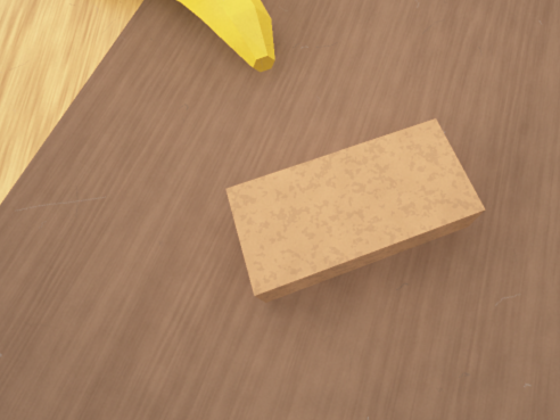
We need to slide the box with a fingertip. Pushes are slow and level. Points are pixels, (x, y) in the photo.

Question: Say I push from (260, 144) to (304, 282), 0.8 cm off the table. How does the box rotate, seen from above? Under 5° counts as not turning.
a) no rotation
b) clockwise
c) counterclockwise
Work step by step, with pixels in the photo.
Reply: In the photo, it goes mostly down.
The center of mass is at (353, 208).
The push's line passes left of the center of mass.
Pushing down, left of the center of mass, turns it counterclockwise.
Answer: c
